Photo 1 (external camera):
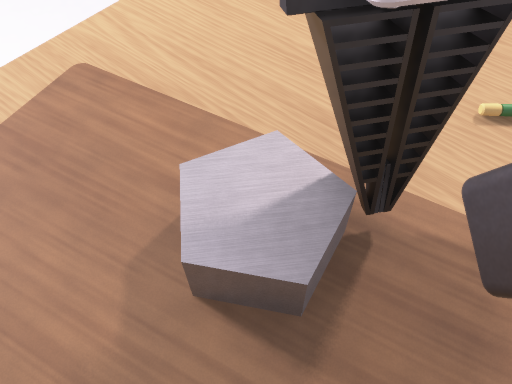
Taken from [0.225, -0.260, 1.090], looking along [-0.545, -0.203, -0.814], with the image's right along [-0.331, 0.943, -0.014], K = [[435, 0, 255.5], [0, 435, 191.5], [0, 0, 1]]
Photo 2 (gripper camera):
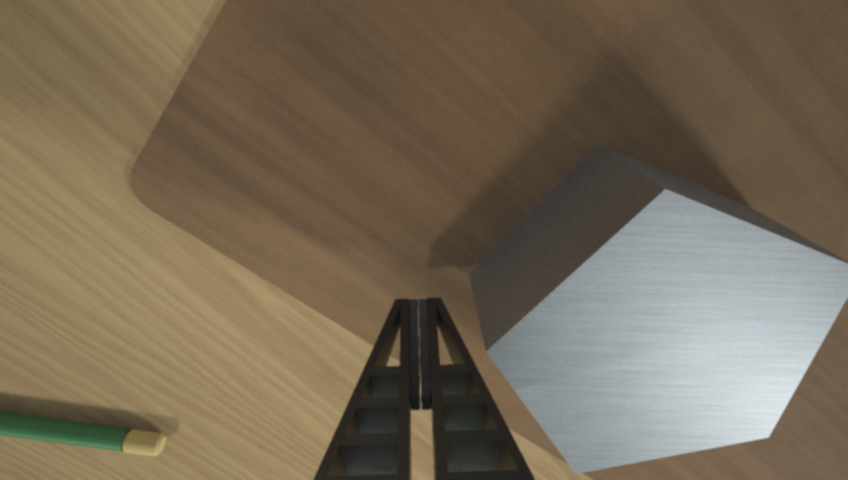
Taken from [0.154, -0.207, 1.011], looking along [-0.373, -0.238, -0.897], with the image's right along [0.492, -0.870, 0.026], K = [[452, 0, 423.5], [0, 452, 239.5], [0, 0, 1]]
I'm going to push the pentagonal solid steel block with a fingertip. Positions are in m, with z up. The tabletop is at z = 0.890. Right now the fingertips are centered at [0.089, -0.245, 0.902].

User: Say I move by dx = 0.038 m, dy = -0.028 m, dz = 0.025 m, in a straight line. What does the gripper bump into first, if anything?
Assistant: The pentagonal solid steel block

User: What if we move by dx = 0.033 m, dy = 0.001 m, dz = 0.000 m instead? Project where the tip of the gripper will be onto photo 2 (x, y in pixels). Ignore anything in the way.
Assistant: [476, 213]

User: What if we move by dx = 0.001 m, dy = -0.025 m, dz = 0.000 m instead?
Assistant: [491, 335]

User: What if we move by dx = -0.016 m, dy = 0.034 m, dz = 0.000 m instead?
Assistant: [284, 300]
